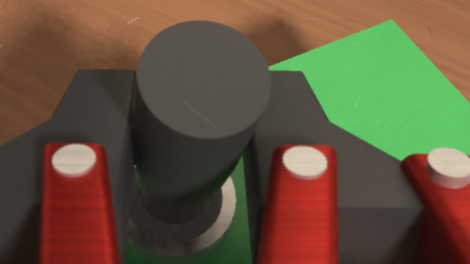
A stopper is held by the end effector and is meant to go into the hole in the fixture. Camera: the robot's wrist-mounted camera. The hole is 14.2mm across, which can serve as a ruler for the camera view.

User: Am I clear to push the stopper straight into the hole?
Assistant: No. Swing the stopper's back end 3.5 degrees left and 7.9 degrees away from the camera, pivoting on its bottom. Then slide it straight in.
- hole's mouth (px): (173, 195)
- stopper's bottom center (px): (174, 187)
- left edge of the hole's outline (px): (124, 189)
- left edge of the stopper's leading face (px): (137, 181)
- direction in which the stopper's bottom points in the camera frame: [-0.10, 0.59, 0.80]
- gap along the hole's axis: 2 mm
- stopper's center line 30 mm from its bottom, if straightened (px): (189, 50)
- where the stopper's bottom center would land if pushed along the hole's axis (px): (173, 195)
